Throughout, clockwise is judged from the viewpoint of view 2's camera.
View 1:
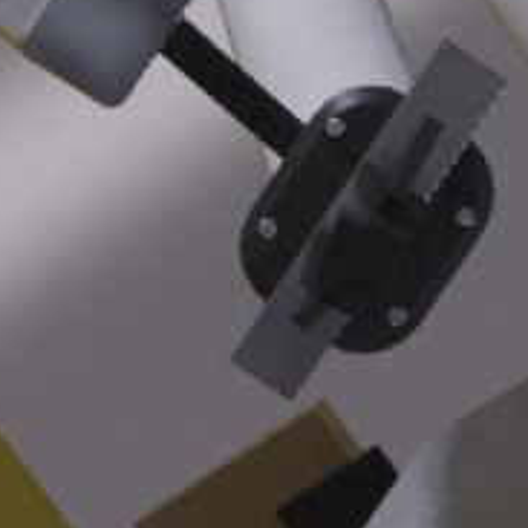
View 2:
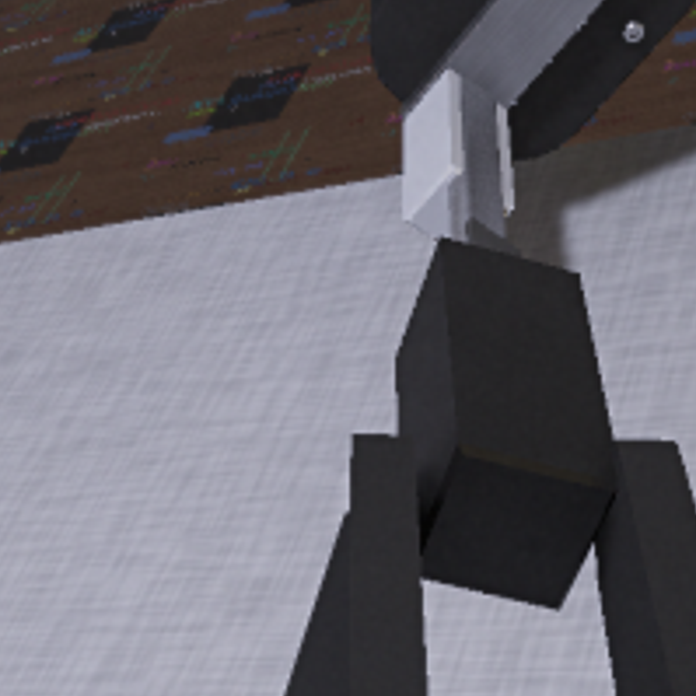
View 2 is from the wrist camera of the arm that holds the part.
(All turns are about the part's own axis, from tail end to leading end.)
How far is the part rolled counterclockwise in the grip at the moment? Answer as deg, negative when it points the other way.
-15
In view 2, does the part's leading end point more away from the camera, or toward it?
away
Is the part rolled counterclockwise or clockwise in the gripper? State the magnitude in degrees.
15° clockwise
